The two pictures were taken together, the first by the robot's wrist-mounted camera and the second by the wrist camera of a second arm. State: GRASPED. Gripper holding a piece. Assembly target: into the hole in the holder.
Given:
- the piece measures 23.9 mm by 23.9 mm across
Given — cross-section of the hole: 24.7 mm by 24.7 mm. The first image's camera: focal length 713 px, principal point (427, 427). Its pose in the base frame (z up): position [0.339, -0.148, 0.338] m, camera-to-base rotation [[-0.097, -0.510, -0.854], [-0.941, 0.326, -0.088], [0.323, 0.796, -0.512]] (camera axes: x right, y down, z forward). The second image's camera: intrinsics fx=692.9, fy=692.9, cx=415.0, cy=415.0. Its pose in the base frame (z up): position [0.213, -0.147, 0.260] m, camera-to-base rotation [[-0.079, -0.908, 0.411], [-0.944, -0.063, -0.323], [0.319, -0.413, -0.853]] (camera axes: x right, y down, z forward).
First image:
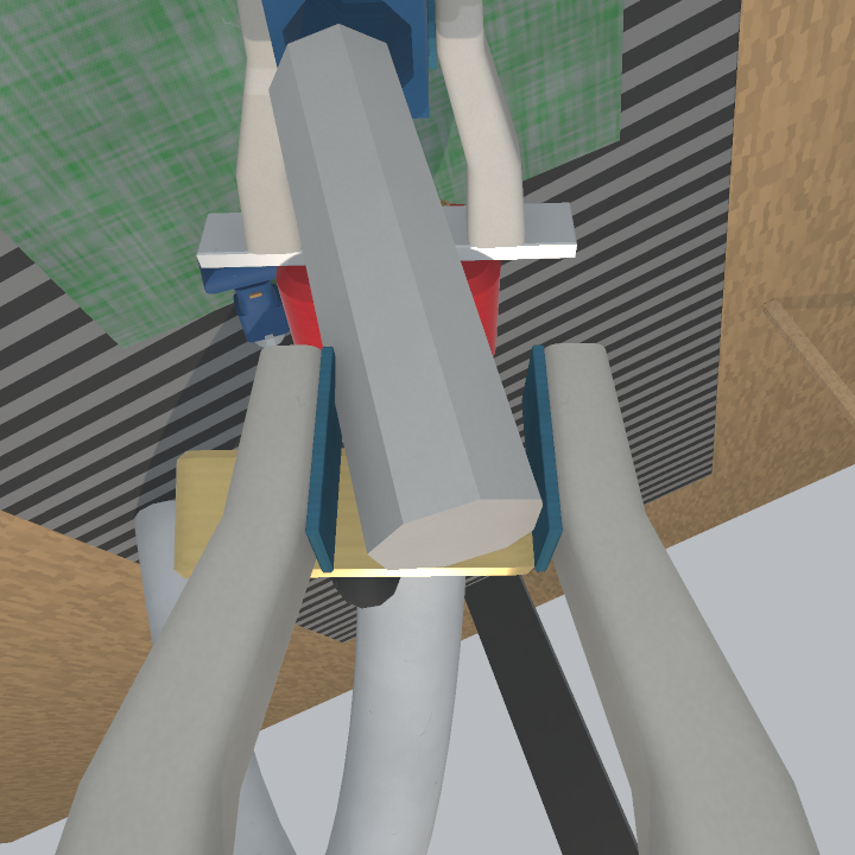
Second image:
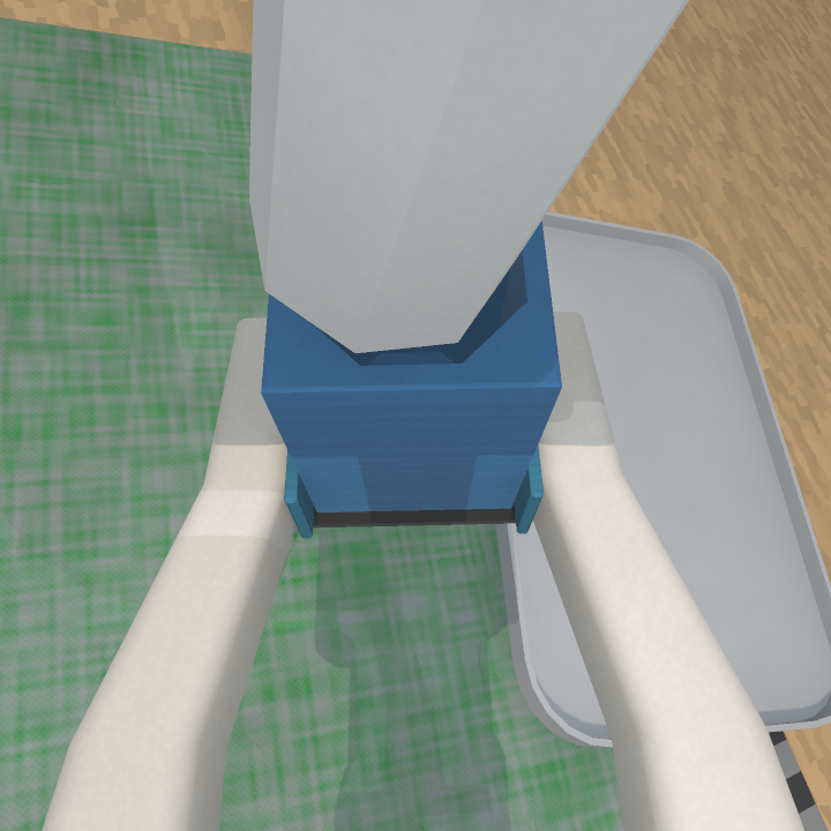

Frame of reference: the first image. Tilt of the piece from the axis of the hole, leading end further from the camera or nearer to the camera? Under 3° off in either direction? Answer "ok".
ok
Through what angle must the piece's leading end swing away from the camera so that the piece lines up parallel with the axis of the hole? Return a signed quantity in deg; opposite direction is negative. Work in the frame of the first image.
1
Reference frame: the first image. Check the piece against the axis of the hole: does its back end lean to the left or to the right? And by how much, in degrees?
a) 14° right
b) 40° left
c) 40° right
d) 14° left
a
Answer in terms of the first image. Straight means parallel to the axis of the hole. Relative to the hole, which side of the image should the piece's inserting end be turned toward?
Right
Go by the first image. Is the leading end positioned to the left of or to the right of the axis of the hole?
left
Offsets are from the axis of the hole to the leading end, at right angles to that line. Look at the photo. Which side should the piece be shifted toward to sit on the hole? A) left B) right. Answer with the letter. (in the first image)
B
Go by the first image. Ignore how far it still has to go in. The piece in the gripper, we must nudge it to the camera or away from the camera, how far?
To the camera, 3 mm.
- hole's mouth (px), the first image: (349, 54)
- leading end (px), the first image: (336, 88)
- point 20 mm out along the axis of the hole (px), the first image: (343, 119)
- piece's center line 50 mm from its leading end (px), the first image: (391, 289)
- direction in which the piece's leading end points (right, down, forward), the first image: [-0.24, -0.86, 0.44]
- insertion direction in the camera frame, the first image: [0.00, -0.86, 0.51]
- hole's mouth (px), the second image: (409, 263)
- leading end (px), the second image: (381, 236)
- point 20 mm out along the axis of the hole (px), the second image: (405, 114)
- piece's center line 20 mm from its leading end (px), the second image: (435, 74)
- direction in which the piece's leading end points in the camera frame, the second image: [-0.23, 0.34, 0.91]
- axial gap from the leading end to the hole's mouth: 0.007 m
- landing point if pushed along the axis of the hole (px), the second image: (385, 281)
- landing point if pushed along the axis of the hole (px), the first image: (338, 65)
